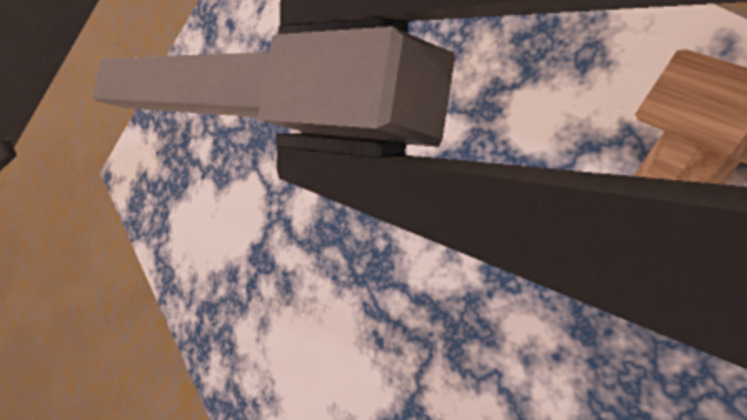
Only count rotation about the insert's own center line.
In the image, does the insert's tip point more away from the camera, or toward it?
Away
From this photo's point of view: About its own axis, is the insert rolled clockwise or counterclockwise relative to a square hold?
Clockwise
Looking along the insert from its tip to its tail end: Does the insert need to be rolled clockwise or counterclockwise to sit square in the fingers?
Clockwise
